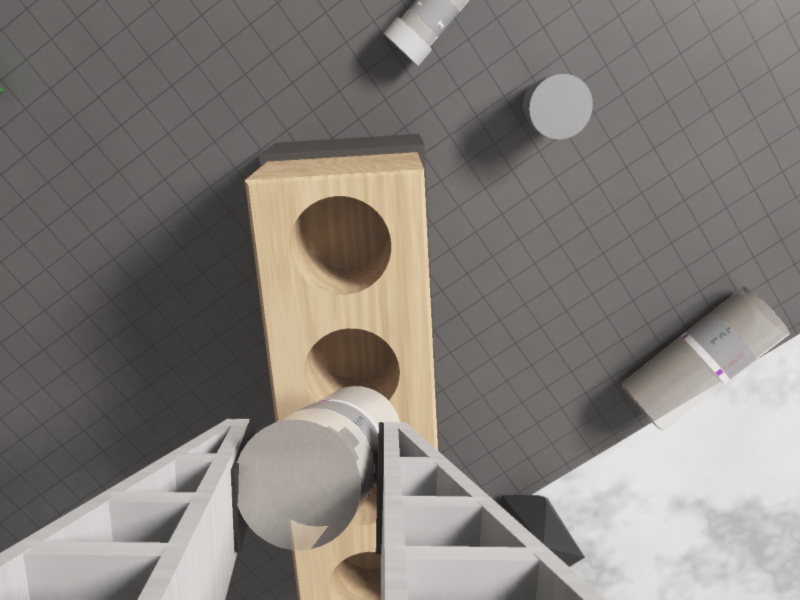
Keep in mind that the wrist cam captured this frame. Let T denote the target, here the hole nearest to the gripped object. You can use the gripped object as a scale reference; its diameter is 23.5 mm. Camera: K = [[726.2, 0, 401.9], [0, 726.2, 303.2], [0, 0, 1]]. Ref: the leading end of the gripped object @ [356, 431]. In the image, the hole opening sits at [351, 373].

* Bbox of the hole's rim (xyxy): [303, 328, 399, 416]
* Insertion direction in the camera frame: [-0.02, -0.31, 0.95]
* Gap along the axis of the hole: 20.8 mm
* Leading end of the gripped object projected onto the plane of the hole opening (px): [359, 396]
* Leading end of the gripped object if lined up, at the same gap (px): [348, 406]
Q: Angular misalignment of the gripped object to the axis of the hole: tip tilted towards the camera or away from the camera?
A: Away
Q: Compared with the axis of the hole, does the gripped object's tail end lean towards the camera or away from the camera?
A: Towards
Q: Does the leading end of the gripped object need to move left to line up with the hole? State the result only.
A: Yes
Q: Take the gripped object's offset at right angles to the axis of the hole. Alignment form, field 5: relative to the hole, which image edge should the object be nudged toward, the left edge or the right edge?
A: Left edge
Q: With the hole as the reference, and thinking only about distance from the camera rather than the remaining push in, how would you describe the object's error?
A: Further from the camera than the target
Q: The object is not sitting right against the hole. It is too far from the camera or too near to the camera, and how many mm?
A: Too far from the camera, by 6.9 mm.
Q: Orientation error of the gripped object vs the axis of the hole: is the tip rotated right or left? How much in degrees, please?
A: 10° right
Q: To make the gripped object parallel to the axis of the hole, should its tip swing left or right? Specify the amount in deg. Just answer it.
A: 10° left
